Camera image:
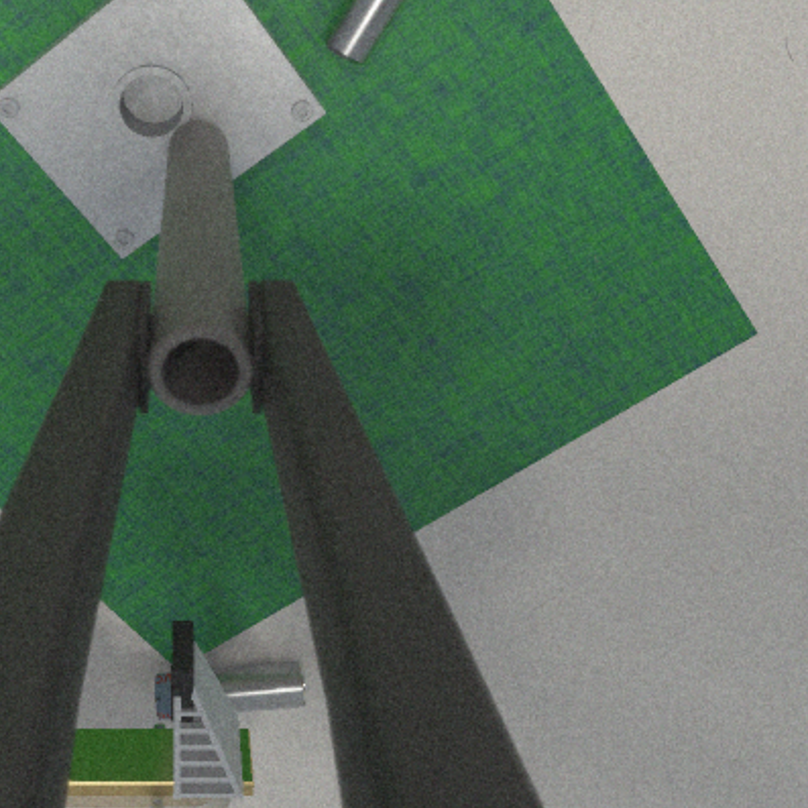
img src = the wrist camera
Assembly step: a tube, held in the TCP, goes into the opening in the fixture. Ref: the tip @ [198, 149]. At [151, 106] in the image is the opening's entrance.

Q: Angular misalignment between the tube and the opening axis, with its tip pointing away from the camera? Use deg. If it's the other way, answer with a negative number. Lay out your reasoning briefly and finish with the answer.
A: If it were straight, the tube would be seen about 18° from end-on
It's seen about 18° from end-on
Its rear end leans 18 - 18 = 0°
Answer: 0

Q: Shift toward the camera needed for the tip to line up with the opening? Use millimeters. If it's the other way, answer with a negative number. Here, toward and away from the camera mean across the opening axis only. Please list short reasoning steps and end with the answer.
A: Tip at [198, 149], opening at [151, 106]
Gap along the axis ≈ 1.1 mm
Pushed straight in, it lands at [198, 148]
Its miss has a component of 37.8 px away from the camera
Scale that way ≈ 3.09 px/mm
Offset = 37.8 / 3.09 = 12.2 mm
Answer: 12.2

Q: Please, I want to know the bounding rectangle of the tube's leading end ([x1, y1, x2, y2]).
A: [168, 120, 228, 177]

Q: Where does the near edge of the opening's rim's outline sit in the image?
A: [153, 74]

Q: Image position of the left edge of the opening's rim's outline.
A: [119, 103]

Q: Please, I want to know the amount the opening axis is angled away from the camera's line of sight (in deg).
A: 16

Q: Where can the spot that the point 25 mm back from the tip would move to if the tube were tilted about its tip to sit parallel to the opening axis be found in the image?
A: [198, 176]
